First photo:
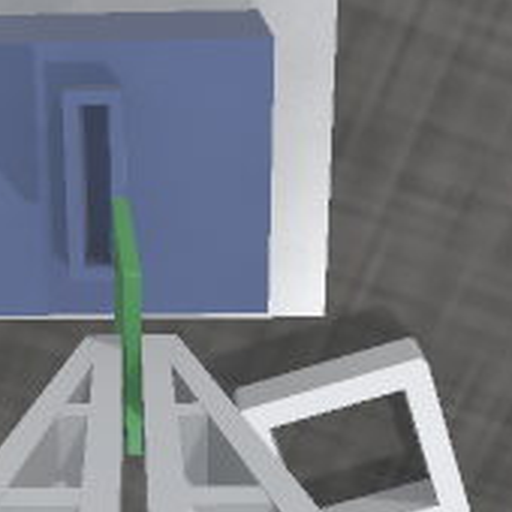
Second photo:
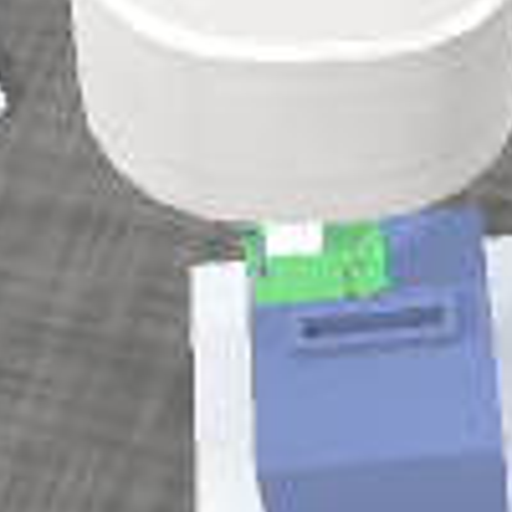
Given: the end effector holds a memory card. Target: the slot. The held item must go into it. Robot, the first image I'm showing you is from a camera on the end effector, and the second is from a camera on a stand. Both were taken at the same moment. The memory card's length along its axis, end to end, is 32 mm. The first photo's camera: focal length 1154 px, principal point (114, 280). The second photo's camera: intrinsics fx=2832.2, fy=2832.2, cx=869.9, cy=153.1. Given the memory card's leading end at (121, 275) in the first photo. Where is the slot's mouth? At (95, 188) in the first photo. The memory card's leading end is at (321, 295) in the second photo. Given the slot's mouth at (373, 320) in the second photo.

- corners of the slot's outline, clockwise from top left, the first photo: (78, 106), (106, 106), (110, 266), (84, 266)
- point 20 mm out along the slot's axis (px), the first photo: (87, 228)
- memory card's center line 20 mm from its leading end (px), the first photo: (128, 328)
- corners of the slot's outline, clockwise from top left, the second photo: (302, 317), (441, 303), (443, 322), (303, 336)
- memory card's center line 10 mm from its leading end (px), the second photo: (317, 269)
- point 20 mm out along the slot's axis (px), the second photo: (365, 262)
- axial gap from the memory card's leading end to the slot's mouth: 17.0 mm
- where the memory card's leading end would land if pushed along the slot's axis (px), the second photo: (329, 344)
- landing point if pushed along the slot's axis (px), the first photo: (124, 238)

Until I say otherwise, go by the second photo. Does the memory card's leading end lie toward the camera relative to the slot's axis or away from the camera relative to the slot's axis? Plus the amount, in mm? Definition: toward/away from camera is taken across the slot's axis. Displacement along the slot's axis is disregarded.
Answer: 3.9 mm toward

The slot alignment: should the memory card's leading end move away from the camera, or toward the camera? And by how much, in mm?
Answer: 3.9 mm away

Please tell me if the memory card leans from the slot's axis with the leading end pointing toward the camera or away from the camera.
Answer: away

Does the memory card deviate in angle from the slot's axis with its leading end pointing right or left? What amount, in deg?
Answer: 0.1° left
